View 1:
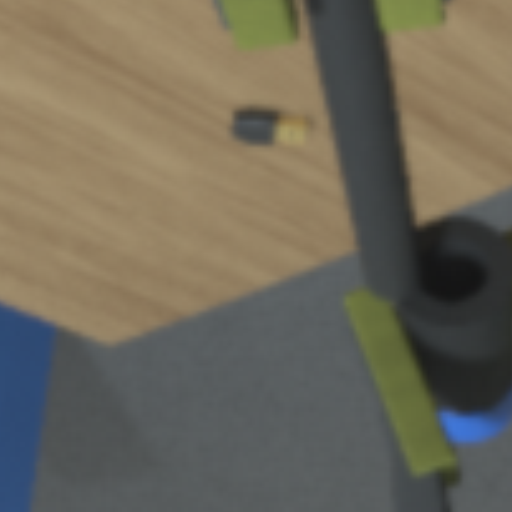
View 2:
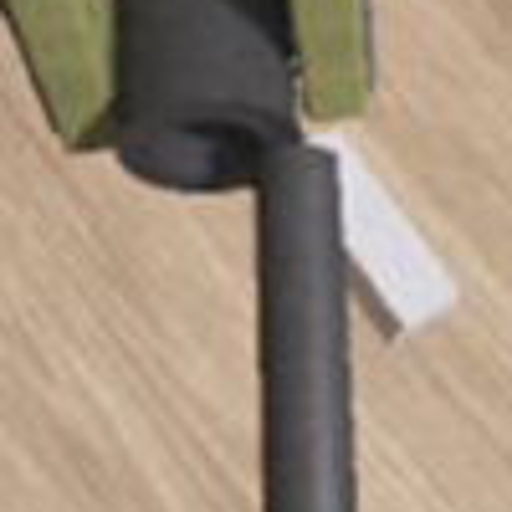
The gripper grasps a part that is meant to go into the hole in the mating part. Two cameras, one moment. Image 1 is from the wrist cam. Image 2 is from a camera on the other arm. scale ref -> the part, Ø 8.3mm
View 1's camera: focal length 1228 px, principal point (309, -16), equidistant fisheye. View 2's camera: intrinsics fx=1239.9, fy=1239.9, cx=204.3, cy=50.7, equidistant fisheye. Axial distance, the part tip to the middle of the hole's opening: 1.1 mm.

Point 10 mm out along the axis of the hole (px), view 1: (448, 235)
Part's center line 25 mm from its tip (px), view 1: (372, 162)
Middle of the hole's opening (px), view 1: (452, 269)
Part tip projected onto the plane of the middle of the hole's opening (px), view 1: (394, 279)
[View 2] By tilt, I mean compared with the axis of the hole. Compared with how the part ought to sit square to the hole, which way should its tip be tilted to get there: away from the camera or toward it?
Away from the camera
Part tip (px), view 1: (394, 276)
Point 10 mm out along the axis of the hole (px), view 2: (212, 247)
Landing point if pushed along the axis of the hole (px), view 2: (294, 150)
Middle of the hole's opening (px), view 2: (208, 149)
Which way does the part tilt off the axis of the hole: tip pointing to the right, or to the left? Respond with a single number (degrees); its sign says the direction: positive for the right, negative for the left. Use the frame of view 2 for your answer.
2
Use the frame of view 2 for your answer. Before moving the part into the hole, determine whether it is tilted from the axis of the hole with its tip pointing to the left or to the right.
Right
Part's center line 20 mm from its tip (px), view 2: (304, 372)
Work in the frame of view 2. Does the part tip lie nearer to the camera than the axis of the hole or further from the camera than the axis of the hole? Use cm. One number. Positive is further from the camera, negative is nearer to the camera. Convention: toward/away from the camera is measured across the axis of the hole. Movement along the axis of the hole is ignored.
0.11
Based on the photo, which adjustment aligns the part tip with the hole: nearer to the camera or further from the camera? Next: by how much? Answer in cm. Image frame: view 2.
0.11 cm nearer
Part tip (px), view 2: (295, 160)
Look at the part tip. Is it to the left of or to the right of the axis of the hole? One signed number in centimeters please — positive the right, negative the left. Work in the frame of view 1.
-0.81
